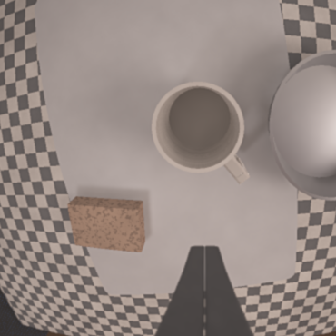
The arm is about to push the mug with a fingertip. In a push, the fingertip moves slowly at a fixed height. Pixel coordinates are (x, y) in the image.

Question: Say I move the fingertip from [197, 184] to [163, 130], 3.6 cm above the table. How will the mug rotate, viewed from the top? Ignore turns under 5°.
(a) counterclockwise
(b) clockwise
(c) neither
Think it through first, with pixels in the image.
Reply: In the image, it goes mostly up.
The center of mass is at [203, 126].
The push's line passes left of the center of mass.
Pushing up, left of the center of mass, turns it clockwise.
Answer: b
